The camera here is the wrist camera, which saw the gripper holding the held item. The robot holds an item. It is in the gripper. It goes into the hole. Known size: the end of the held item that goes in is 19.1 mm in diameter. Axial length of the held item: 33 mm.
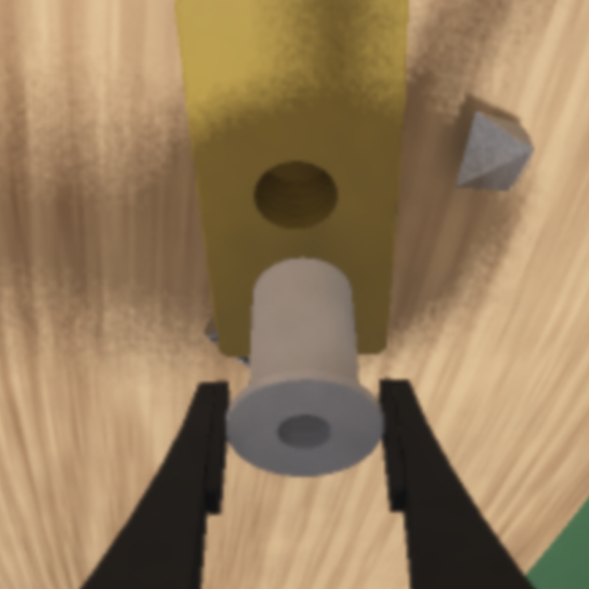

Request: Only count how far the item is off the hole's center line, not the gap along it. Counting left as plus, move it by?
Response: 1 mm
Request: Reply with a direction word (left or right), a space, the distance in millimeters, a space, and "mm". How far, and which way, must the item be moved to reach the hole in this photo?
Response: left 1 mm
